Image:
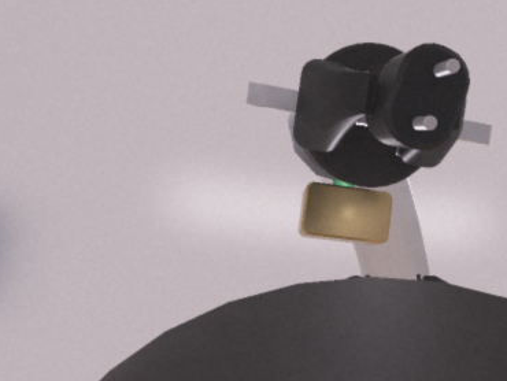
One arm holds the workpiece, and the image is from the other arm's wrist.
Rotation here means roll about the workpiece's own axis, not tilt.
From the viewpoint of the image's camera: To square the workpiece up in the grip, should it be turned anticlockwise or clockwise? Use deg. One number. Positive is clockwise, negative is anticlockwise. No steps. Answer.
-12.9

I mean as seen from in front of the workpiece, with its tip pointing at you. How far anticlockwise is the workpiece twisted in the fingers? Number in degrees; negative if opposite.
-12.9

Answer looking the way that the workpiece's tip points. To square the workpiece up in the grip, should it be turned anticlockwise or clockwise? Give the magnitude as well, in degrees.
12.9° clockwise

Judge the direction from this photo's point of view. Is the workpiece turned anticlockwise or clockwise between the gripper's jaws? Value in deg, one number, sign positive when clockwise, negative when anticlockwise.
12.9
